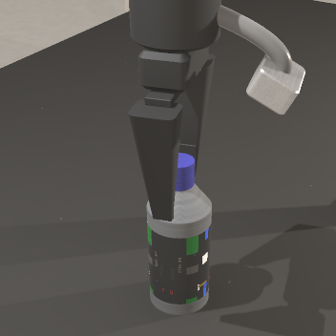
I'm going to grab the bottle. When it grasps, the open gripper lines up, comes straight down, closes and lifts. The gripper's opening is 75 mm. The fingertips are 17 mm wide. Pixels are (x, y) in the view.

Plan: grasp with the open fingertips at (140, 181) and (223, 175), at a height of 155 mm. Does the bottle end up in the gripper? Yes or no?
No
